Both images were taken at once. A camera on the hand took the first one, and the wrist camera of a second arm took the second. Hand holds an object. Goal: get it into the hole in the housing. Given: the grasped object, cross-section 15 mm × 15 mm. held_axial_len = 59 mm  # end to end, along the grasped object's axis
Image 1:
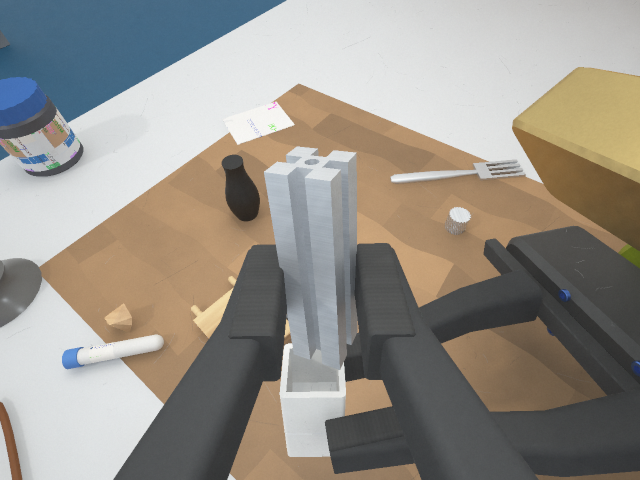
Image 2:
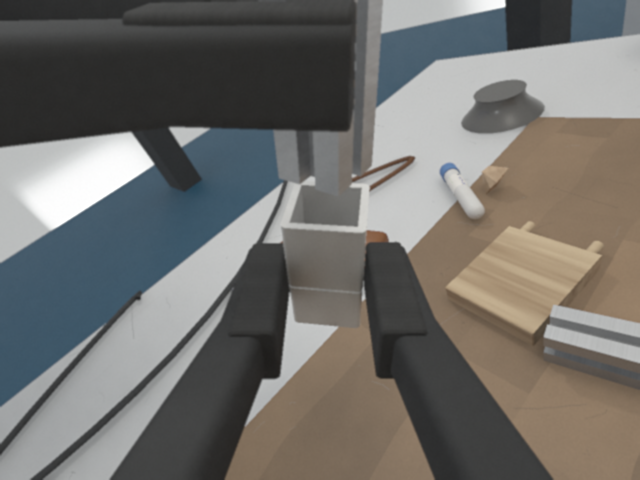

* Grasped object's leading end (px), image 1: [326, 342]
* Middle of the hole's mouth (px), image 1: [313, 368]
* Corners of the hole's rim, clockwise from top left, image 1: [289, 348], [337, 347], [339, 391], [286, 392]
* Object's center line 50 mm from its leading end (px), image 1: [314, 200]
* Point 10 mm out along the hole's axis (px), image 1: [312, 348]
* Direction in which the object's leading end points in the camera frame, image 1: [0.06, 0.82, 0.57]
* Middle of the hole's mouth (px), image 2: [327, 204]
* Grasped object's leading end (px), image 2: [326, 171]
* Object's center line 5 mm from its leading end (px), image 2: [325, 150]
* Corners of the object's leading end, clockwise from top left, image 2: [279, 178], [316, 151], [372, 165], [338, 196]
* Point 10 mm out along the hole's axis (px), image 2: [326, 169]
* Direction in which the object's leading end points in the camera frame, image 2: [0.03, 0.78, 0.63]
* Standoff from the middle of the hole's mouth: 12.1 mm
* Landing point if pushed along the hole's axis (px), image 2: [327, 215]
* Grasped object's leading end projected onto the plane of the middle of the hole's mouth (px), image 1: [326, 366]
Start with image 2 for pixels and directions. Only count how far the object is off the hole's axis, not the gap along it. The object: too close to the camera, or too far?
Too close
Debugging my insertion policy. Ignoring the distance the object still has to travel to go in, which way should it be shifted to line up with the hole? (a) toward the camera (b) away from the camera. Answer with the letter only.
b
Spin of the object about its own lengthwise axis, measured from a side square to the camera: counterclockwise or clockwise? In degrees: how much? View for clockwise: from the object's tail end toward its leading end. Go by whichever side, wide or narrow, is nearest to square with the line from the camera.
Clockwise, 32.5°
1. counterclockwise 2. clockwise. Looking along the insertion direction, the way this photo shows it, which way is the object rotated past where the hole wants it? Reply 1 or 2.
2
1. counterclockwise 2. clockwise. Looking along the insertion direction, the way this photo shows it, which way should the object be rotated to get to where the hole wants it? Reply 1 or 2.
1
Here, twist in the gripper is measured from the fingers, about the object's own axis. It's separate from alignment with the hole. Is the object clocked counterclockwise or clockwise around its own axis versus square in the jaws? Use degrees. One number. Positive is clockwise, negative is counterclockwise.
24.6
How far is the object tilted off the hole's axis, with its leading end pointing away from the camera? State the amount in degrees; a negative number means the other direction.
-2.9
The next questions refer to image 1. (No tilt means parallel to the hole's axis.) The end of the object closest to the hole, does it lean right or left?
It leans right.
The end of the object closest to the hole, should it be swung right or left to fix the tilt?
It should be swung left.
